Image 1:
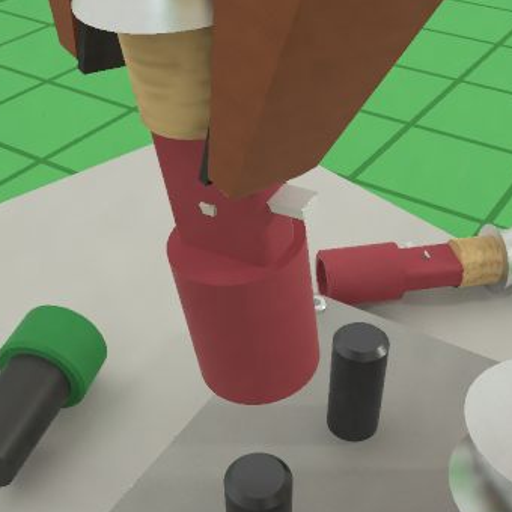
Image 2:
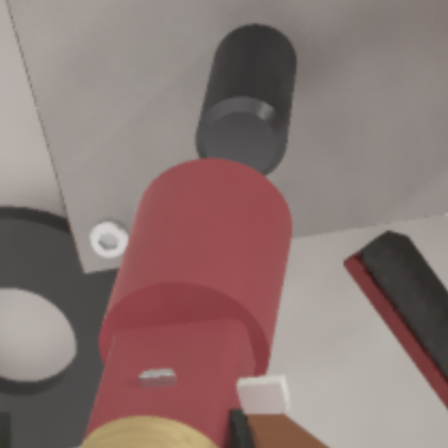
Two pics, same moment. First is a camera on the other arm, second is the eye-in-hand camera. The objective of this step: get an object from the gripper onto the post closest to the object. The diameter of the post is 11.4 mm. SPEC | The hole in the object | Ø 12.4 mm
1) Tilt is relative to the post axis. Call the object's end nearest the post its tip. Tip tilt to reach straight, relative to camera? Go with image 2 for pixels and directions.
8° away from the camera.

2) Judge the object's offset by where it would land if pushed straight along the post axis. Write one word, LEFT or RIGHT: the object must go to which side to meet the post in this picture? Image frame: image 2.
RIGHT

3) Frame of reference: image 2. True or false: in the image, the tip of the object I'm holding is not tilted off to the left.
True

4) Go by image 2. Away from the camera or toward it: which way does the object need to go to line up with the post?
away

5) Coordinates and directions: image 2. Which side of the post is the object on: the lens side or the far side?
the lens side
